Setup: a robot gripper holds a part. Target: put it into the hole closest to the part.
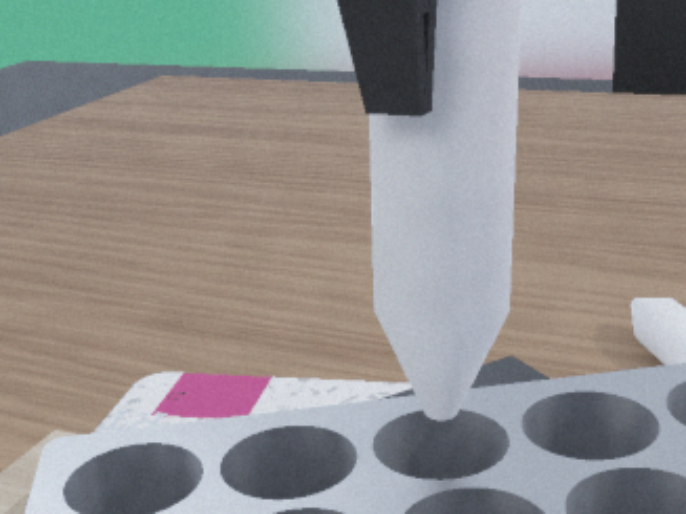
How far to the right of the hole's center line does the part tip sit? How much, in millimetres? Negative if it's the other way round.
0.3

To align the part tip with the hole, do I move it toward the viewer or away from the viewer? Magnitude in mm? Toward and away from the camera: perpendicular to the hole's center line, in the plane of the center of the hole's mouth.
Away, 0.2 mm

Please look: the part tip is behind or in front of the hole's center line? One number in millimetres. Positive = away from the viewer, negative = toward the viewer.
-0.2

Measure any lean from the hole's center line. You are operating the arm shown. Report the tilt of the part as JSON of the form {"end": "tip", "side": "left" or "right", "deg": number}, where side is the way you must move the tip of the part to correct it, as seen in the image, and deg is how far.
{"end": "tip", "side": "right", "deg": 2}

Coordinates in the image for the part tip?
(440, 412)

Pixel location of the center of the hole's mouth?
(440, 442)

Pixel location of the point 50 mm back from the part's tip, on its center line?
(442, 182)

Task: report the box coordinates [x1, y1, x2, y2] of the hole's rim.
[372, 408, 509, 479]

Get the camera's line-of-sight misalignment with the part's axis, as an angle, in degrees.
60°

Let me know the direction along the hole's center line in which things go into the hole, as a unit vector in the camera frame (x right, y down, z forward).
[0.07, 0.89, 0.45]

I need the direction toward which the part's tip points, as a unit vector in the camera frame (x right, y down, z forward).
[0.03, 0.89, 0.45]

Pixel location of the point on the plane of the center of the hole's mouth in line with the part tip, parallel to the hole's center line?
(442, 442)

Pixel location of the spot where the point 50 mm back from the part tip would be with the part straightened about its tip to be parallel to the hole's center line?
(431, 182)
